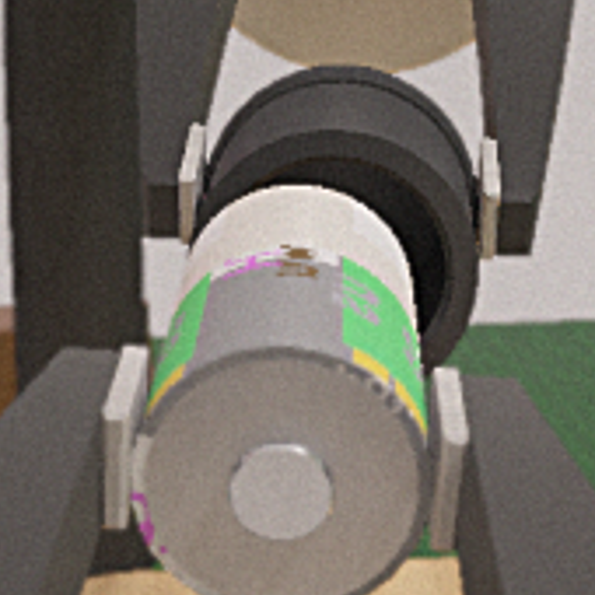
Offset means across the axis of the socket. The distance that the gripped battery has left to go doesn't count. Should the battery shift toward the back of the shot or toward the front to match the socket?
Toward the back

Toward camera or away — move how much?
1.0 mm away from the camera.

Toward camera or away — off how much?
1.0 mm toward the camera.

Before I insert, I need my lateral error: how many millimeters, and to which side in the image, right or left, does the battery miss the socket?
3.8 mm, left

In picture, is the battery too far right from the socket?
No

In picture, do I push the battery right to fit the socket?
Yes
